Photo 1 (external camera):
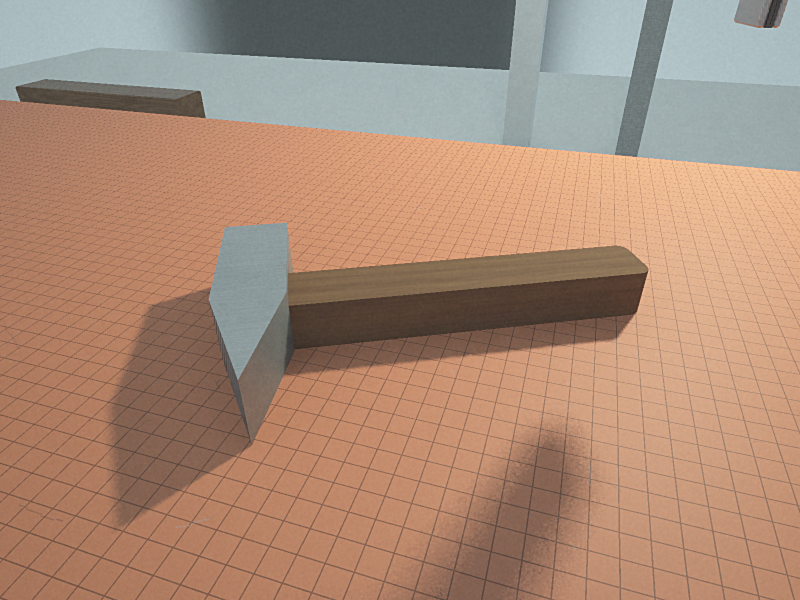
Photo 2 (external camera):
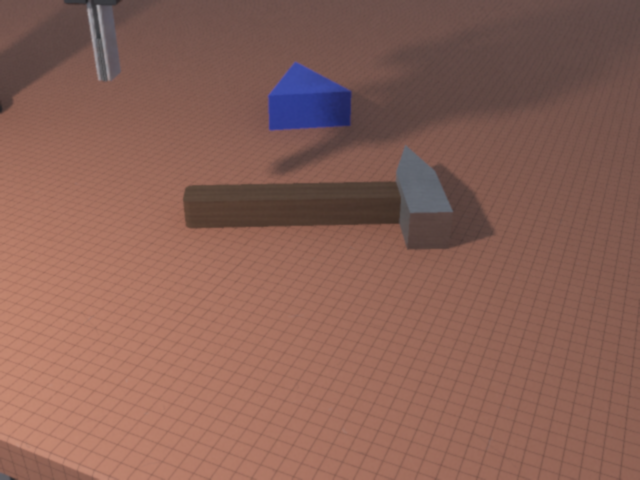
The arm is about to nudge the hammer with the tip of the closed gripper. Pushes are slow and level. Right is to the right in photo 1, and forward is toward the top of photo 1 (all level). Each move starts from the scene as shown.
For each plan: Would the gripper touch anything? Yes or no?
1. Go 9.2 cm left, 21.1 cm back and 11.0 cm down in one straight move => Yes
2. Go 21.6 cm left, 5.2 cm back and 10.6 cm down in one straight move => Yes
